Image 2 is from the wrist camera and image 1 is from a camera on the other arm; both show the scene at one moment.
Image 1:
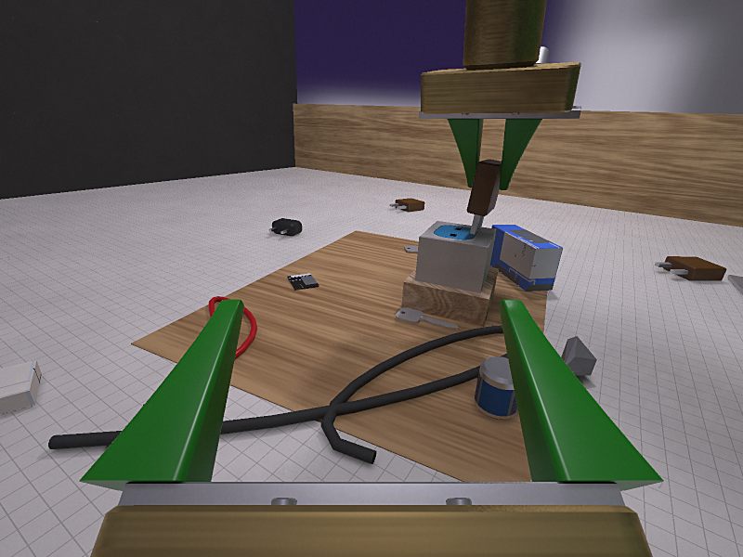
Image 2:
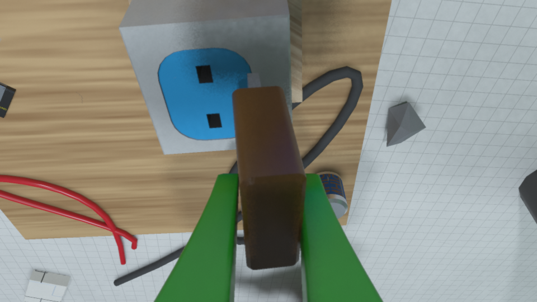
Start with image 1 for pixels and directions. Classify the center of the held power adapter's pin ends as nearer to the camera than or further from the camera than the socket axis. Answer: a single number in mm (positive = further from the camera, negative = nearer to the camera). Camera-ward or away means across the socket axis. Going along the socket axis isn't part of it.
-4
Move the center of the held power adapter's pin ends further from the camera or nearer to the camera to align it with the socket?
further
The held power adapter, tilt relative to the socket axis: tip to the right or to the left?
left
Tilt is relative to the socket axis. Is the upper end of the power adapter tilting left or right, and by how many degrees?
Right, 5 degrees
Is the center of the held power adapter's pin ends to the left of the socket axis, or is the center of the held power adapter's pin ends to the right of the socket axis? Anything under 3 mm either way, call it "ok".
right
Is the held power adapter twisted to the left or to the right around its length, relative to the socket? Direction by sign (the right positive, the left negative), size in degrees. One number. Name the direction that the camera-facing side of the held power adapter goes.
-4
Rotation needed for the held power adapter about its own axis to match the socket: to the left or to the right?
right
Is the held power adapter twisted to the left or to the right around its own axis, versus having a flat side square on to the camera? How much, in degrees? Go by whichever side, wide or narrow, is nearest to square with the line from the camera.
left, 9 degrees
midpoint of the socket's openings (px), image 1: (455, 232)
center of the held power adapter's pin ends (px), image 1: (475, 230)
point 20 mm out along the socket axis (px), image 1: (458, 209)
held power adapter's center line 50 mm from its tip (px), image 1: (490, 170)
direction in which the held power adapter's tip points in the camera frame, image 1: [-0.13, 0.90, 0.41]
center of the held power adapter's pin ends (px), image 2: (253, 104)
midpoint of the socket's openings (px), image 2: (209, 98)
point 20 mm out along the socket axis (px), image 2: (205, 134)
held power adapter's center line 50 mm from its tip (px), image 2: (270, 209)
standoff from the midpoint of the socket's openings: 4 mm
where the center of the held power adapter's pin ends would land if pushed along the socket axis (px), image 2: (253, 98)
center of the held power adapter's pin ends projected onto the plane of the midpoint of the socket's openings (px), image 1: (474, 235)
